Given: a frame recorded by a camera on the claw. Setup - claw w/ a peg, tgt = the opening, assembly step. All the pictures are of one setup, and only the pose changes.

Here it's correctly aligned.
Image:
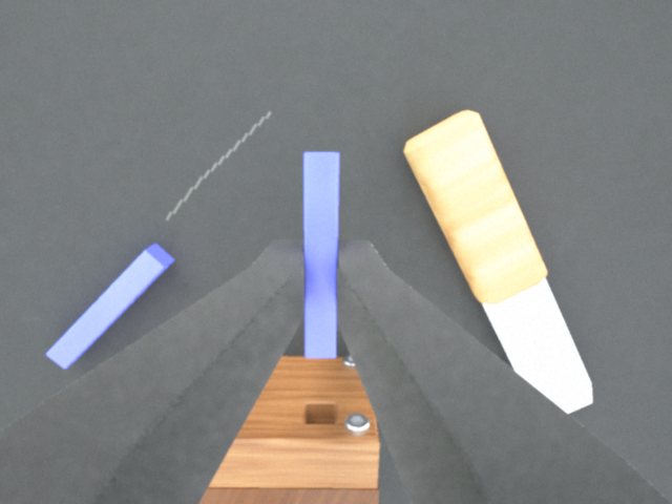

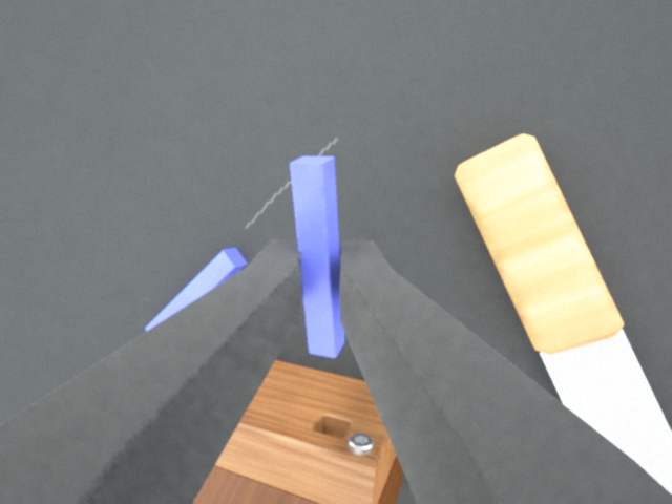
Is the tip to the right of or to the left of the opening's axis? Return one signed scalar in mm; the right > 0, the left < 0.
-3.1

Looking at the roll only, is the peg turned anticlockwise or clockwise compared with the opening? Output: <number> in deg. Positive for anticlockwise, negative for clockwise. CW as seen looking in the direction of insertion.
1

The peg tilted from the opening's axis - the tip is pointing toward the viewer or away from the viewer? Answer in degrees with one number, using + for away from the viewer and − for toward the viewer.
16
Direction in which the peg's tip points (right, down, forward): [0.06, 0.92, 0.40]

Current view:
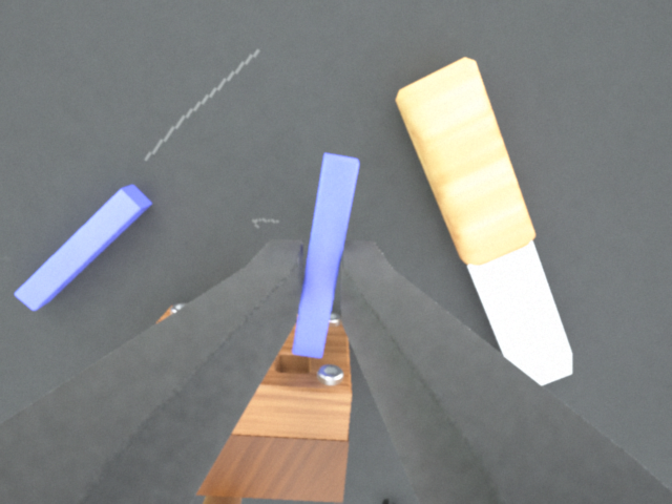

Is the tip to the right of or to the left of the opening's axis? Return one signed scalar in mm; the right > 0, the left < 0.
3.6

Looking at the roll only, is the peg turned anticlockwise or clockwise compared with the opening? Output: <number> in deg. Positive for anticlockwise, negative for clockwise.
0

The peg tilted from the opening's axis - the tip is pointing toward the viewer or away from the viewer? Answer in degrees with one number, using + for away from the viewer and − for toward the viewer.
3
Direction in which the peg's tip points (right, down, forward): [-0.17, 0.93, 0.34]

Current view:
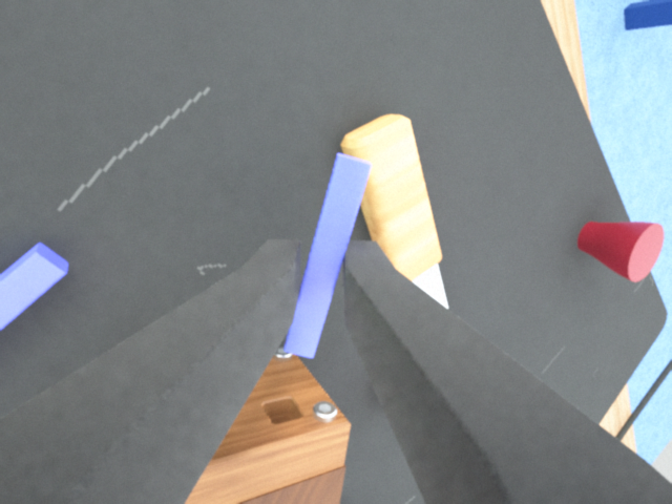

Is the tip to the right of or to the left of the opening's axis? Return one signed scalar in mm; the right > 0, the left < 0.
2.7

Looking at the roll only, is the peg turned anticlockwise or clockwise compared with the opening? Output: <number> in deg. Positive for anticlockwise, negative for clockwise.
-29

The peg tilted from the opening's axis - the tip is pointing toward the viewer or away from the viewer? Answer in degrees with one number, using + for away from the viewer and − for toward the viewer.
1
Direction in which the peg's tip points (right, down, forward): [-0.27, 0.92, 0.28]

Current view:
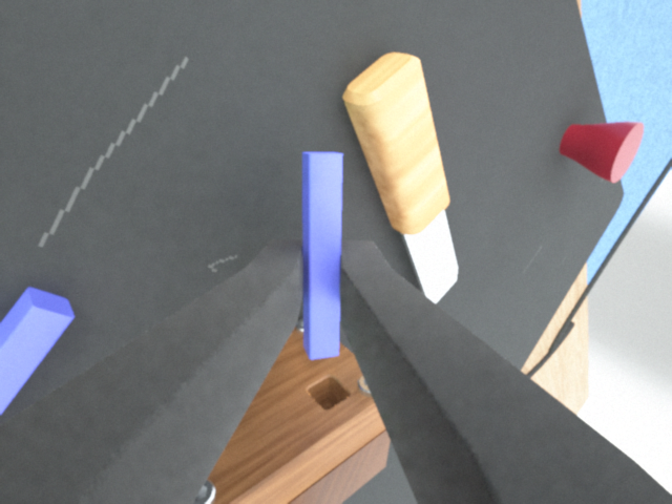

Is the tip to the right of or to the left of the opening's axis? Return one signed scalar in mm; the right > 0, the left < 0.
-2.6

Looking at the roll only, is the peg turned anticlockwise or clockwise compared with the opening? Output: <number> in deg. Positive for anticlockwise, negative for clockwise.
-23

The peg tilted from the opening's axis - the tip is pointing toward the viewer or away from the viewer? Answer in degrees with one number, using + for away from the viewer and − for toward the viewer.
-14
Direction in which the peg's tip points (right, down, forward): [-0.02, 0.96, 0.27]

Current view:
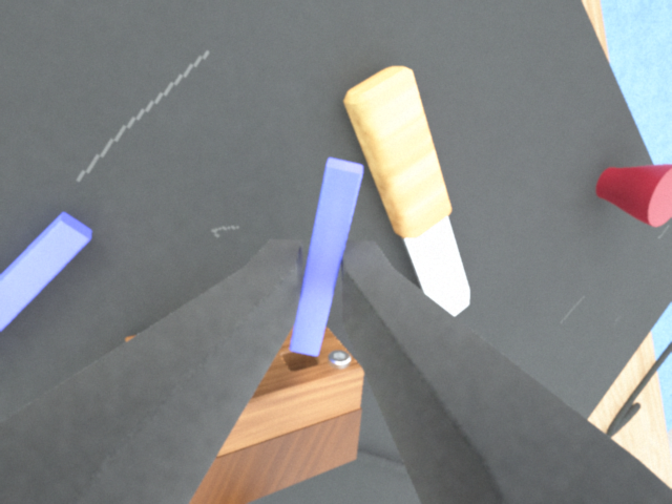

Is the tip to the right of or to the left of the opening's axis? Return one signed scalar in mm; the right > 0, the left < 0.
1.4

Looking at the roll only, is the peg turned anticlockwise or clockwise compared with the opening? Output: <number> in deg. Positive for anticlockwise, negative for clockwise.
-30

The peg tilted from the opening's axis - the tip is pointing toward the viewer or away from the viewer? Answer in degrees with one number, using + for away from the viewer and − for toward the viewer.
6
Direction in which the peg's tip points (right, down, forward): [-0.20, 0.88, 0.44]

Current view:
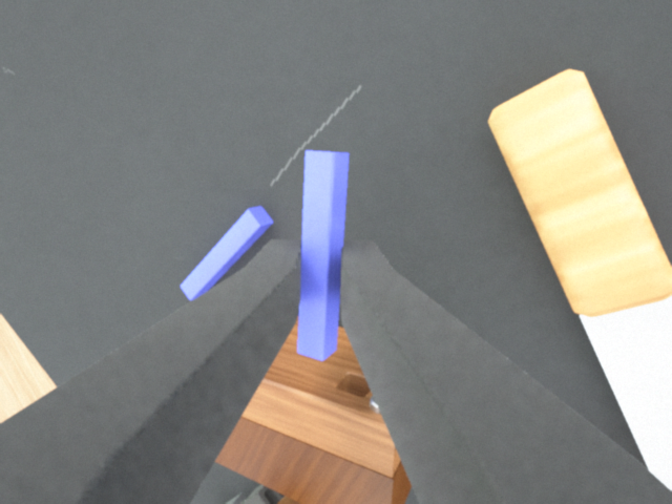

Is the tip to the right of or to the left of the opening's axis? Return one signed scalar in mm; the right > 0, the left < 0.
-11.0

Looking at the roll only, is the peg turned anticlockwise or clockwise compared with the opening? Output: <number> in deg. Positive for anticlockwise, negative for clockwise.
-1

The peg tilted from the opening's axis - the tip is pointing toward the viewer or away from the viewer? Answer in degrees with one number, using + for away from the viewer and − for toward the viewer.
-1
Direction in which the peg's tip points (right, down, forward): [-0.06, 0.97, 0.22]

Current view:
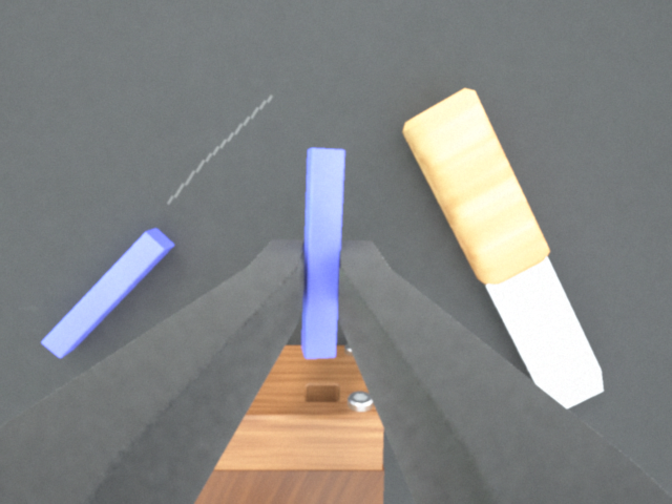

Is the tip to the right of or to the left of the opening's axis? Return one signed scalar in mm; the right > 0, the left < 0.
-1.0

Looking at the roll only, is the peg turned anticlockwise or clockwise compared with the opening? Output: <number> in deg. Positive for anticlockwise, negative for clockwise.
11

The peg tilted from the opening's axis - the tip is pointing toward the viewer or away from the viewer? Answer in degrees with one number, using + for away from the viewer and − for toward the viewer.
-1
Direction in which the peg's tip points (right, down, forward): [-0.04, 0.99, 0.16]
